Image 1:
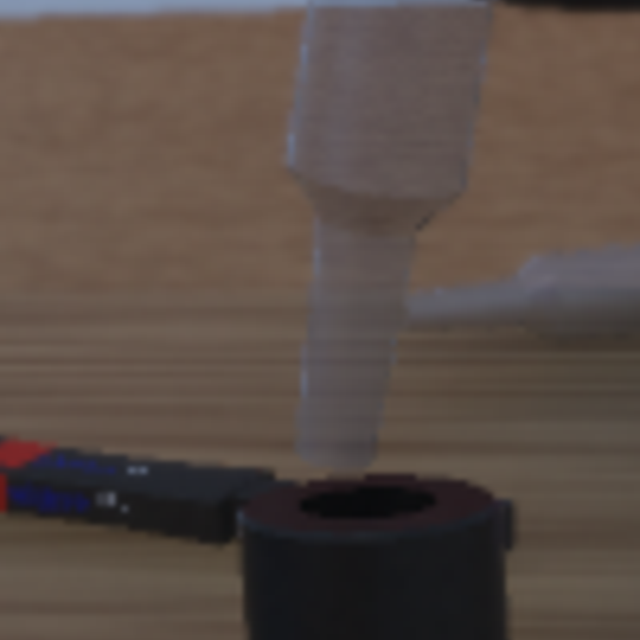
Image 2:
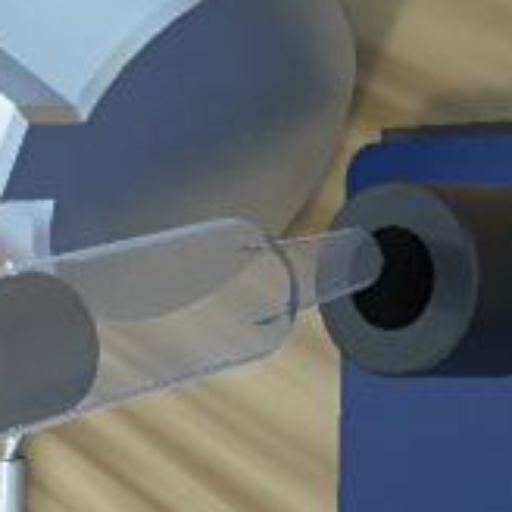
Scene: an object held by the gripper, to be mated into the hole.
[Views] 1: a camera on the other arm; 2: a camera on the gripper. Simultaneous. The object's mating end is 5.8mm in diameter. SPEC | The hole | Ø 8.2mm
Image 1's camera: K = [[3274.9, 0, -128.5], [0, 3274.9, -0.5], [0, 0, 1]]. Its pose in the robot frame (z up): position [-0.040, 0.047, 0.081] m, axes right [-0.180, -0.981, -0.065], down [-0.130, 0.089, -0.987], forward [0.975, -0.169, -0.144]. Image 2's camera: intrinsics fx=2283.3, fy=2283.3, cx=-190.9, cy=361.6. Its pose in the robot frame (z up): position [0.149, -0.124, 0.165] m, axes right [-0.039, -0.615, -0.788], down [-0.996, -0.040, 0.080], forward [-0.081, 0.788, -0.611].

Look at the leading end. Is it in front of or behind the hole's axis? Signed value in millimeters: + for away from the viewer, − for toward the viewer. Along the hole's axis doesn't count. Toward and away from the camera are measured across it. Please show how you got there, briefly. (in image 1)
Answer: Image 1: leading end at x=333, y=456, hole at x=367, y=502
Image 2: leading end at x=354, y=258, hole at x=391, y=278
Let g be the gap along the axis, d the offset away from image 1's camera, and s the offset to the right in image 1
s ≈ -1.8 mm
In image 1 it looks 2.8 mm out along the axis: 0.97 g + 0.23 d = 2.8
In image 2 it looks -1.4 mm across the axis (down is positive): -0.96 d + 0.29 s = -1.4
Solving: g = 2.7 mm, d = 0.9 mm
So: 0.9
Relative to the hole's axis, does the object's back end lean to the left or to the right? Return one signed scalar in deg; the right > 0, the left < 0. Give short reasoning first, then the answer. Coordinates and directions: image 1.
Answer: Leading end at x=333, y=456
20 mm back along its center line: x=381, y=132
If it were straight, that would be at x=309, y=124
The difference has a component of 70.7 px to the right
At about 17.17 px/mm, that's 70.7 / 17.17 = 4.1 mm
Its back end leans asin(4.1 / 20) = 12° that way, so its leading end points to the left
So: 12
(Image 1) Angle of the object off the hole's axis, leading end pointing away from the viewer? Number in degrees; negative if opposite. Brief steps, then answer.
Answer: If it were straight, the object would be seen about 78° from end-on
It's seen about 72° from end-on
Its back end leans 78 - 72 = 6° toward the viewer, so its leading end points away from the viewer
So: 6
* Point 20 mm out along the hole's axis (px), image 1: x=344, y=168
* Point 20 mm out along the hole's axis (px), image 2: x=215, y=272
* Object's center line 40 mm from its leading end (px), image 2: x=47, y=341
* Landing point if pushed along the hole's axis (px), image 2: x=376, y=259
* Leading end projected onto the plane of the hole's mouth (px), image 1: x=336, y=500
